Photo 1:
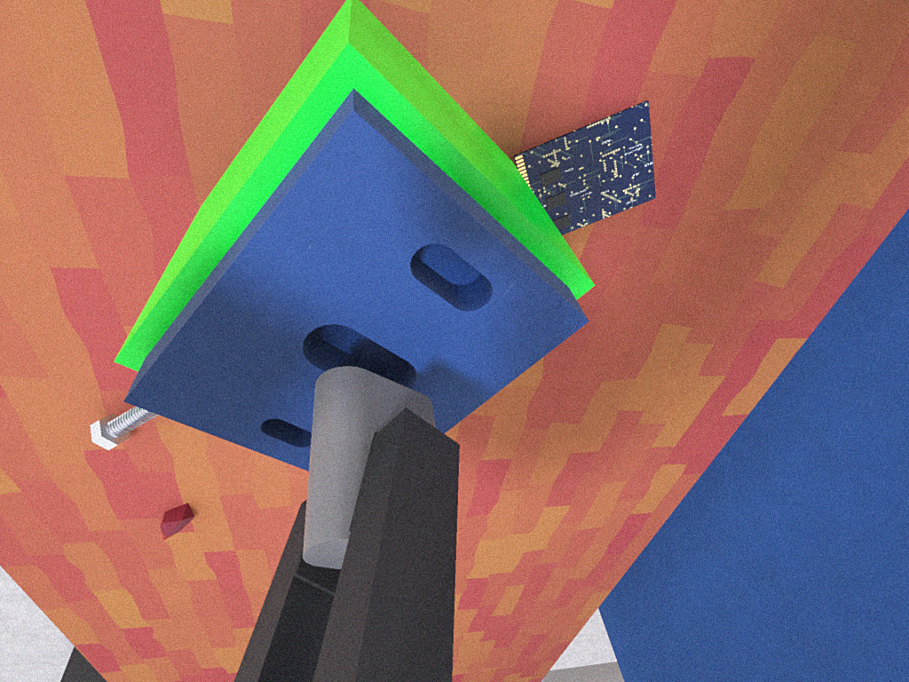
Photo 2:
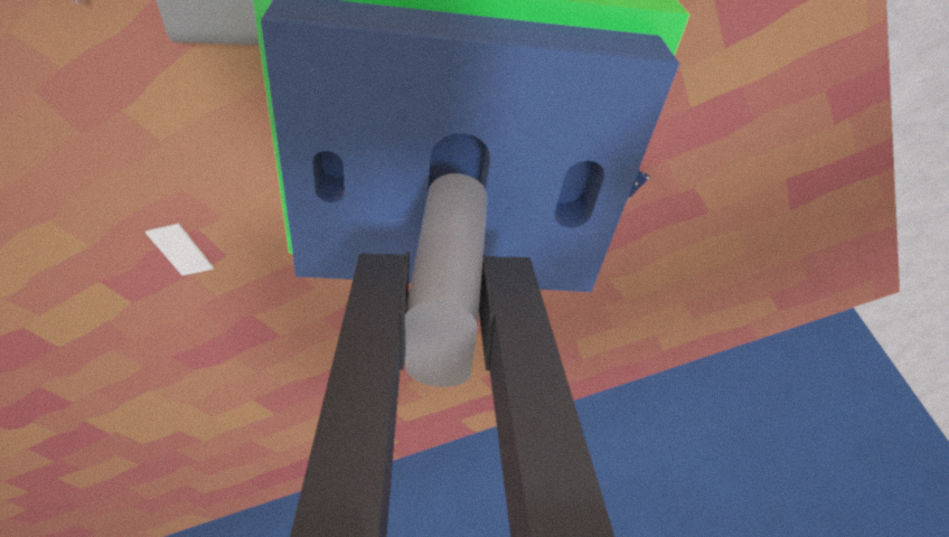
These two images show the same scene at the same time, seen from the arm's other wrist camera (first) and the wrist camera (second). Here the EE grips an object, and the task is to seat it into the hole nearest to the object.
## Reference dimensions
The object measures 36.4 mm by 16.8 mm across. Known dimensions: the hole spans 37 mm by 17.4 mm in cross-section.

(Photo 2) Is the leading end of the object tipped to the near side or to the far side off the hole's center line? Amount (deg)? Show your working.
If it were straight, the object would be seen about 40° from end-on
It's seen about 44° from end-on
Its rear end leans 44 - 40 = 4° to the far side, so its leading end points to the near side
Answer: Near side, 4°
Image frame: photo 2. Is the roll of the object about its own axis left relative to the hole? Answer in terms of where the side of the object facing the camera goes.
Yes
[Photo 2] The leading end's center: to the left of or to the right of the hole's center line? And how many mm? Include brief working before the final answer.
Leading end at [456, 222], hole at [457, 187]
Gap along the axis ≈ 10.7 mm
Pushed straight in, it lands at [455, 200]
Its miss has a component of 2.1 px left
Scale that way ≈ 3.29 px/mm
Offset = 2.1 / 3.29 = 0.6 mm
Answer: Left, 0.6 mm
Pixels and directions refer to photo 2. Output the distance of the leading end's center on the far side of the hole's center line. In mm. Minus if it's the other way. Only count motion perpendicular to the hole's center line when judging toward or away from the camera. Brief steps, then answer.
Photo 2: leading end at [456, 222], hole at [457, 187]
Photo 1: leading end at [377, 397], hole at [362, 364]
Let g be the gap along the axis, d the offset away from photo 2's camera, and s the offset to the right in photo 2
s ≈ -0.7 mm
In photo 2 it looks 10.3 mm out along the axis: 0.59 g + 0.81 d = 10.3
In photo 1 it looks 3.9 mm across the axis (right is positive): 0.85 d + 0.52 s = 3.9
Solving: g = 10.6 mm, d = 5.0 mm
Answer: 5.0
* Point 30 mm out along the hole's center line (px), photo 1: [363, 446]
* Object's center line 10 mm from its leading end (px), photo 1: [378, 428]
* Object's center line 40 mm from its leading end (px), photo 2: [441, 334]
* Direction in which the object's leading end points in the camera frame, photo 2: [0.07, -0.74, 0.67]
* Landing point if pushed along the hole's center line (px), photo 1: [375, 371]
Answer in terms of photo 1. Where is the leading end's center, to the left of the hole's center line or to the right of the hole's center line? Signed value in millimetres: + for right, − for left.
3.8
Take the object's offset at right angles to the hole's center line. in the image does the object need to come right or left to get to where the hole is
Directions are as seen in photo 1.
left
